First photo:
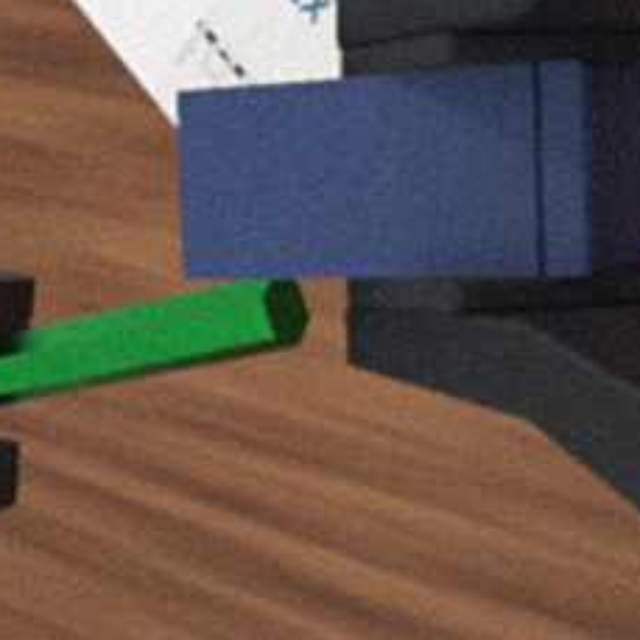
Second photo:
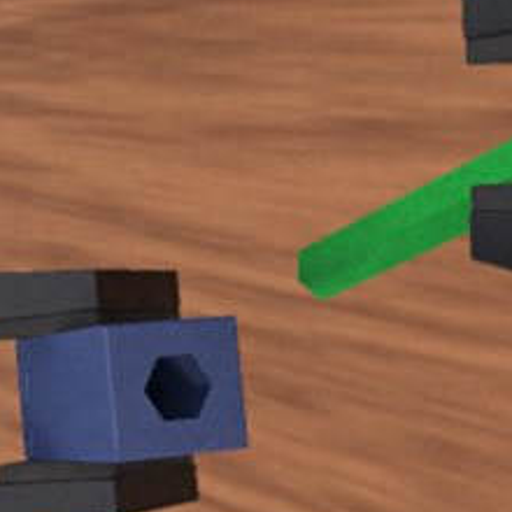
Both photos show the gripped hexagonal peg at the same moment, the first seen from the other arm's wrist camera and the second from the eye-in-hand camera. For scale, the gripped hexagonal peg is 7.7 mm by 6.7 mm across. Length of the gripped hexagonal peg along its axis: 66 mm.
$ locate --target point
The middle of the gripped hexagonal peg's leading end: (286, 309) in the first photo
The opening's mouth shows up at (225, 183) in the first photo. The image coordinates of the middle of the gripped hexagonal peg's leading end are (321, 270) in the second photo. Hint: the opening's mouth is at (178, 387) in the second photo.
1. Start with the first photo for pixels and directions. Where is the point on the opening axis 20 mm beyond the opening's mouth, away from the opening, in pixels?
(36, 191)
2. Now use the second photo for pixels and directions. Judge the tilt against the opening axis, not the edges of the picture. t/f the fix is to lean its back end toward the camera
true
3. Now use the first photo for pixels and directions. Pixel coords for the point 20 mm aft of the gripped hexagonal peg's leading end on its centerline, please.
(130, 343)
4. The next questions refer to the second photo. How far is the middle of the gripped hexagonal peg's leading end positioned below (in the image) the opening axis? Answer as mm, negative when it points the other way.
-12
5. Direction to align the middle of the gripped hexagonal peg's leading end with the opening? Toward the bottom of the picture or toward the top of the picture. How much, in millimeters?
12 mm down
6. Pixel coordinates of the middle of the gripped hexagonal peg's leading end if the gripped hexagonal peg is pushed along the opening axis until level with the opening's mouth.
(306, 273)
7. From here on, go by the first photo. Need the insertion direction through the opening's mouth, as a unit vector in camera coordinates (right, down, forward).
[0.79, -0.01, -0.62]
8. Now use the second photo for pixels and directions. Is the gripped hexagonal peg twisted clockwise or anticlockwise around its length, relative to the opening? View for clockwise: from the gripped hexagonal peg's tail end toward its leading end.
anticlockwise
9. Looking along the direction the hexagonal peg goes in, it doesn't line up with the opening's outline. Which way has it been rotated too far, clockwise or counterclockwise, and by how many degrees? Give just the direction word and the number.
counterclockwise 19
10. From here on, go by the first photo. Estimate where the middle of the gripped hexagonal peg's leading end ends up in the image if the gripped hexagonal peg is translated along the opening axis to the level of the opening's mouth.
(323, 309)
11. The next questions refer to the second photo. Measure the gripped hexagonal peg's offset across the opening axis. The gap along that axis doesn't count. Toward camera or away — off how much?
19 mm away from the camera.
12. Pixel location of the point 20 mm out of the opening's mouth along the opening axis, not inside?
(250, 382)
